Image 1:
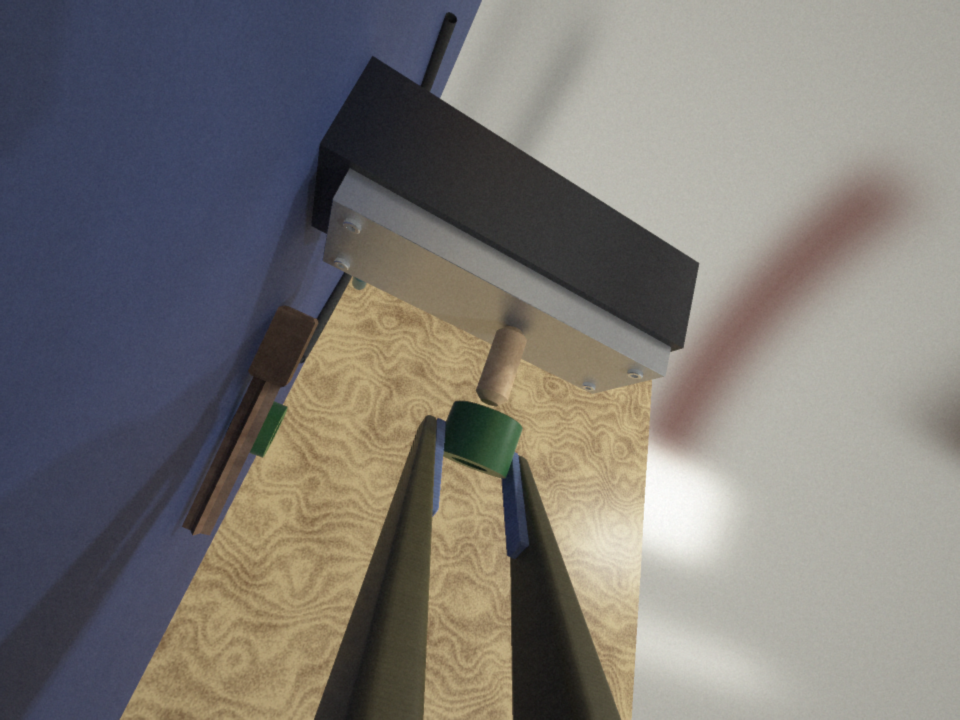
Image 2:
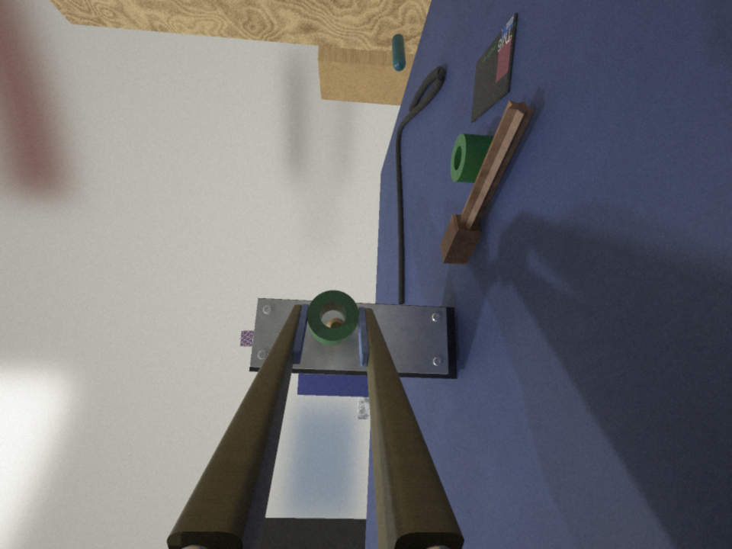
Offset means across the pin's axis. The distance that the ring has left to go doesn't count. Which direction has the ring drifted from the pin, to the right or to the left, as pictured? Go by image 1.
It has drifted to the right.

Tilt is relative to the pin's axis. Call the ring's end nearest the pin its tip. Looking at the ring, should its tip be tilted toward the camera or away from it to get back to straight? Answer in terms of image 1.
away

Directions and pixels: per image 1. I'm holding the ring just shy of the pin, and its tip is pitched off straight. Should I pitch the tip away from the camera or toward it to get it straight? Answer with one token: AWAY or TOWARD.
AWAY

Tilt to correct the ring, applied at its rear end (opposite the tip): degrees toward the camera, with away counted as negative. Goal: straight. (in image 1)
2.2°

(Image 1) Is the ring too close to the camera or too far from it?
Too far

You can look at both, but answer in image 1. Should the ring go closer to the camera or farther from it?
Closer

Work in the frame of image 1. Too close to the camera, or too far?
Too far.

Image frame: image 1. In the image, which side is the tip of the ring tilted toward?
Right

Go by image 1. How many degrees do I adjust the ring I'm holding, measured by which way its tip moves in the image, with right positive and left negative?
-2.0°
